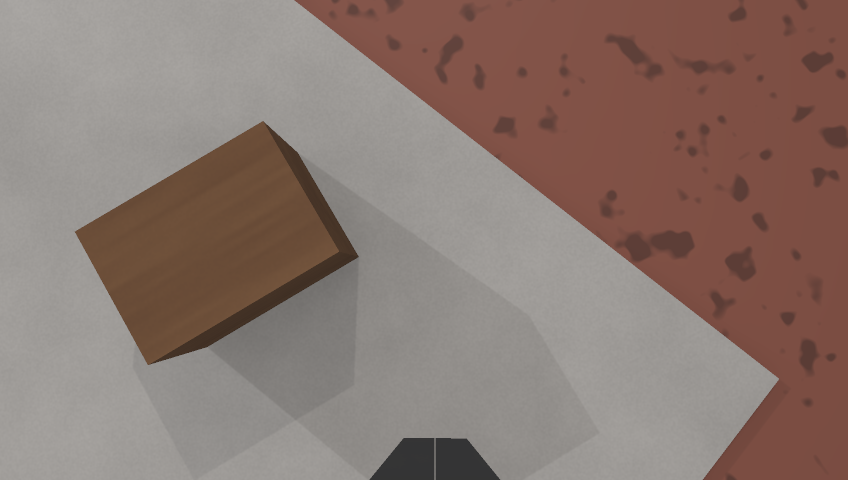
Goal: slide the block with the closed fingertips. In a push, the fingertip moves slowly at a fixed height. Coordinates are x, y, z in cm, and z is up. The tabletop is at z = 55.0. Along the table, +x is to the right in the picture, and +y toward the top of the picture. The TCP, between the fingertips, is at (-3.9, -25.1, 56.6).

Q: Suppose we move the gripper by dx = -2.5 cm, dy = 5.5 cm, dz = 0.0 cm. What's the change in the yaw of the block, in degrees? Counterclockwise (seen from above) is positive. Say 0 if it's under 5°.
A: 33
